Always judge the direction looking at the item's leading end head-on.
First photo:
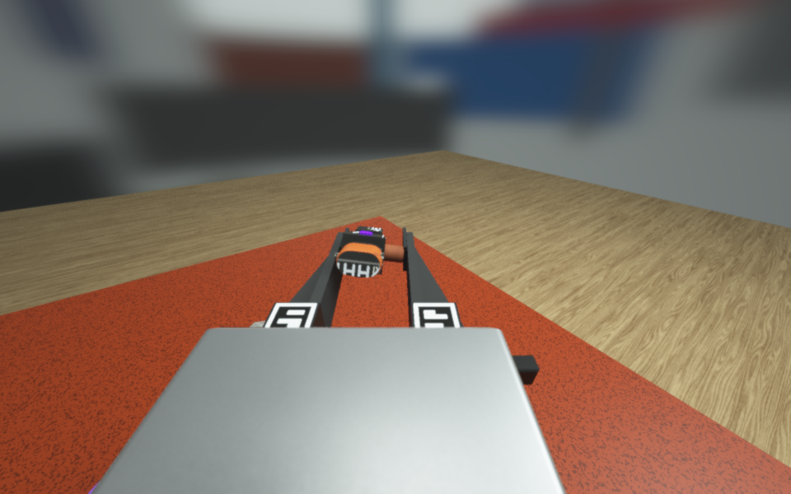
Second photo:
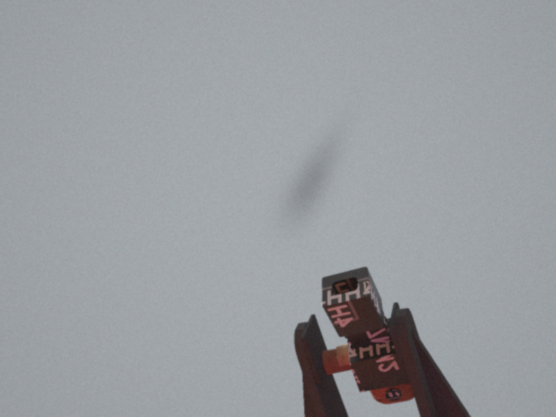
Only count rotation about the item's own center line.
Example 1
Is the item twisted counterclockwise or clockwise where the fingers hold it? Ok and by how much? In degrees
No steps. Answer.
7° counterclockwise

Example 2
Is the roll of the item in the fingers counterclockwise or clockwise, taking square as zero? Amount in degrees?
7° counterclockwise
